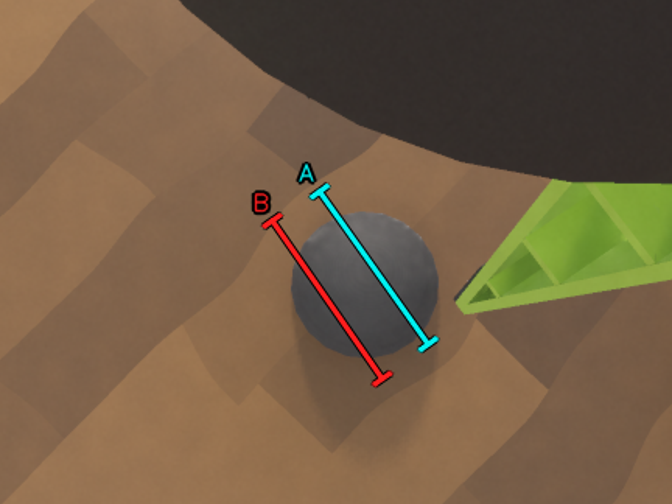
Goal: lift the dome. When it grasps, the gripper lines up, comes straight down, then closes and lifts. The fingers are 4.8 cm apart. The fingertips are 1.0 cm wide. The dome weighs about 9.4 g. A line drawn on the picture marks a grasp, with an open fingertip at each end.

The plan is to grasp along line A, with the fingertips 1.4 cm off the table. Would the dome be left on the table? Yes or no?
Yes
